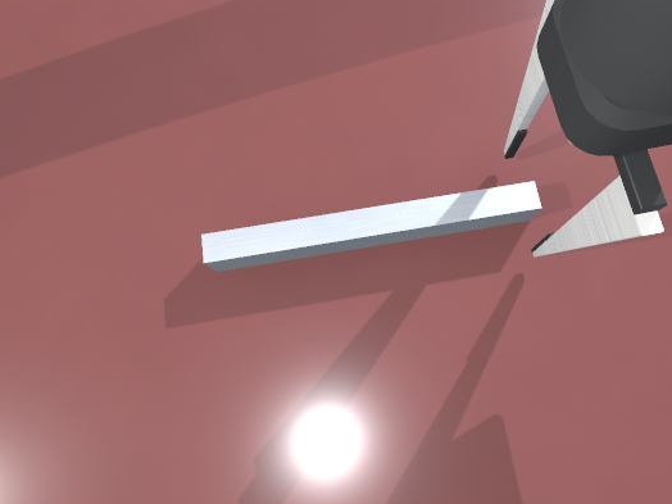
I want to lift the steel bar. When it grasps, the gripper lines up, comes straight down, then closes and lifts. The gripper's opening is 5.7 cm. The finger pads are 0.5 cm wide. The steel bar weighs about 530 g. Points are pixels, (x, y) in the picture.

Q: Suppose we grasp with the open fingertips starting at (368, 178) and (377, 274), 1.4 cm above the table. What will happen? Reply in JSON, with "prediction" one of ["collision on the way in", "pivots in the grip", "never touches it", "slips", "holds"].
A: {"prediction": "holds"}
